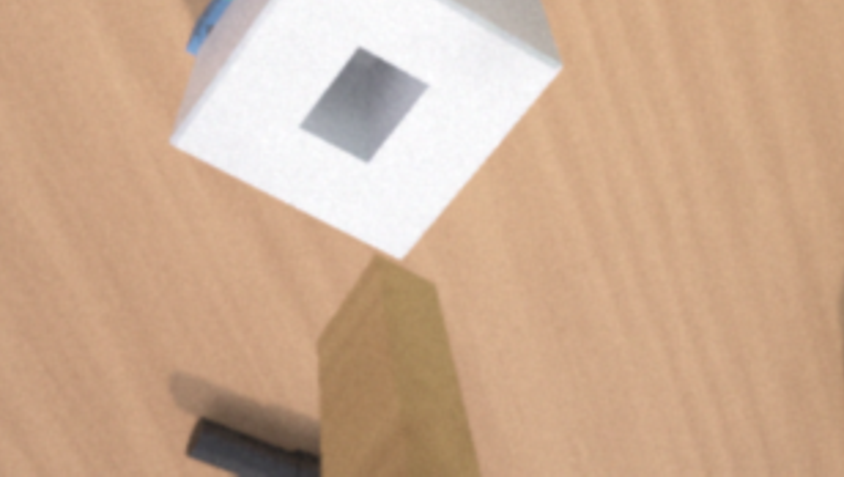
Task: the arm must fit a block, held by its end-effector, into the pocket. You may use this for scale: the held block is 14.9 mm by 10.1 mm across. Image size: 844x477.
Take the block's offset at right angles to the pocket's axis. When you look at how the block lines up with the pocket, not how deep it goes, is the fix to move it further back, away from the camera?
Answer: No

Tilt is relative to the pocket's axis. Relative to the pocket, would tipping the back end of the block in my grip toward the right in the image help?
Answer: No

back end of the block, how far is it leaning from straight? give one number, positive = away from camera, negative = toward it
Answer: -10°

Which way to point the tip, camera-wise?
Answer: Toward the camera.

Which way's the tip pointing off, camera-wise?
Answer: Away from the camera.

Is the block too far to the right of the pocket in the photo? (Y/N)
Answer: Y

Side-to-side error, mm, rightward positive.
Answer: 2.1 mm

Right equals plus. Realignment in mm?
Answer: -2.1 mm
